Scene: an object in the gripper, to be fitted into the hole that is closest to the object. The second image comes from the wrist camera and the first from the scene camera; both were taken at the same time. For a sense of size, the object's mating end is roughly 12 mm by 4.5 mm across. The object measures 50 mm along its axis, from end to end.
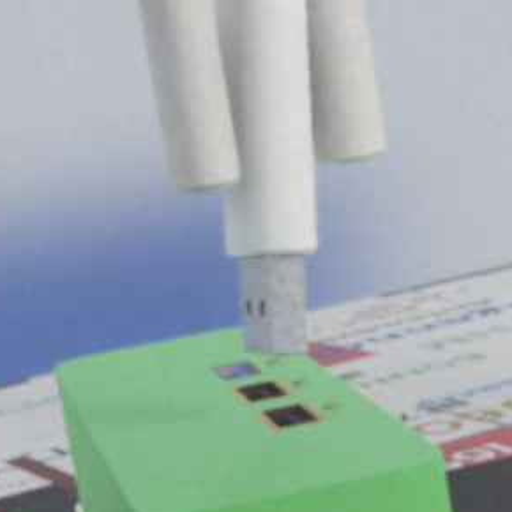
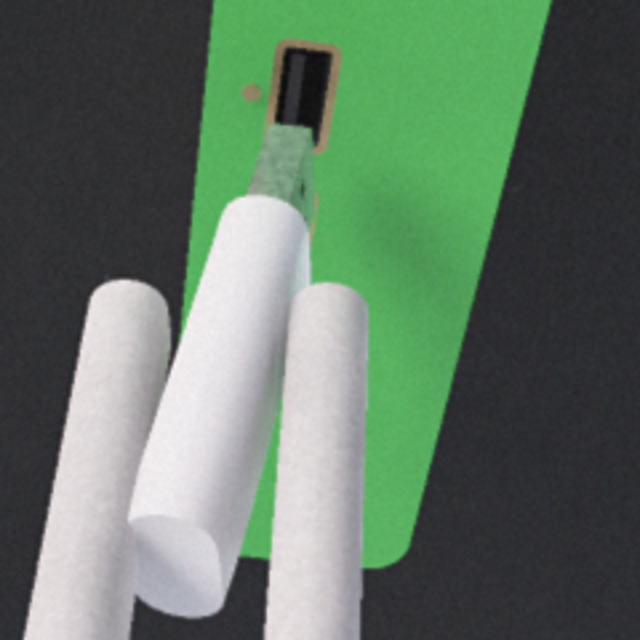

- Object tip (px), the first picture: x=275, y=353
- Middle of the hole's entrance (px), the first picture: x=289, y=416
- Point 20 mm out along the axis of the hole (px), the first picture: x=261, y=253
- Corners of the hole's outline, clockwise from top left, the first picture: x=260, y=411, x=299, y=403, x=320, y=420, x=279, y=429
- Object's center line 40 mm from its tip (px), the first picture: x=260, y=21
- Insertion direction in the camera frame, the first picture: [0.16, 0.97, 0.21]
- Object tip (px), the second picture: x=292, y=168
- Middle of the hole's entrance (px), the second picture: x=301, y=98
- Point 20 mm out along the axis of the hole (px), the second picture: x=292, y=222
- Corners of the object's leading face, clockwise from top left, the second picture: x=268, y=121, x=312, y=126, x=315, y=212, x=274, y=207
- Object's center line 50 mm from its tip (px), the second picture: x=174, y=566
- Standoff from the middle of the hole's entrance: 7.3 mm
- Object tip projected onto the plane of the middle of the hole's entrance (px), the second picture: x=296, y=125
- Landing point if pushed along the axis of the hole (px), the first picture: x=285, y=410
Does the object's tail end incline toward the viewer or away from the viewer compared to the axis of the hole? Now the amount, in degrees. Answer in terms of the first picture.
Away, 7°
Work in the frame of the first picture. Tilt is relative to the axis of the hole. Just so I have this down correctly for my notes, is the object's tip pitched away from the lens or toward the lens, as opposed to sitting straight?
Toward
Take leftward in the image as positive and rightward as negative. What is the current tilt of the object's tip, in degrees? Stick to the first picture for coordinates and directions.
7°
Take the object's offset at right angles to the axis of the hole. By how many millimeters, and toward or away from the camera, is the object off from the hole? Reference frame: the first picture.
3.6 mm away from the camera.
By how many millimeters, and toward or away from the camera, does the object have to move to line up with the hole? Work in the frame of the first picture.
3.6 mm toward the camera.
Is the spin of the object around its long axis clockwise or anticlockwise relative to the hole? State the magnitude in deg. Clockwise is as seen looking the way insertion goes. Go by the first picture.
Anticlockwise, 8°
